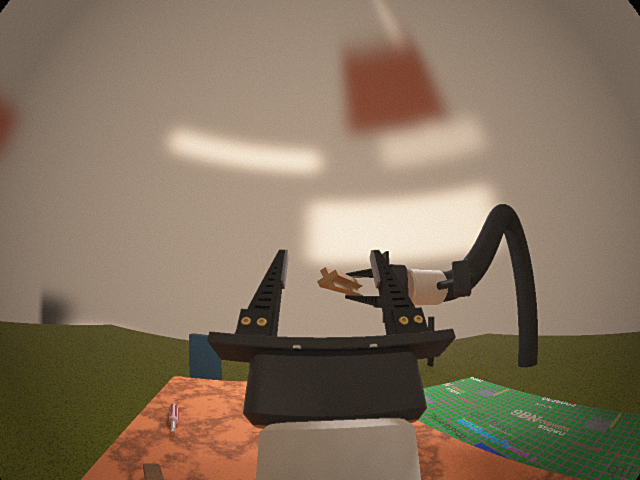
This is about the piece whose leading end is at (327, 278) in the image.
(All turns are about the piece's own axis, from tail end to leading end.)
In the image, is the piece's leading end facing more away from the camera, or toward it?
toward

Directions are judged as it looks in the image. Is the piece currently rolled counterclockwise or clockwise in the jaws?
counterclockwise
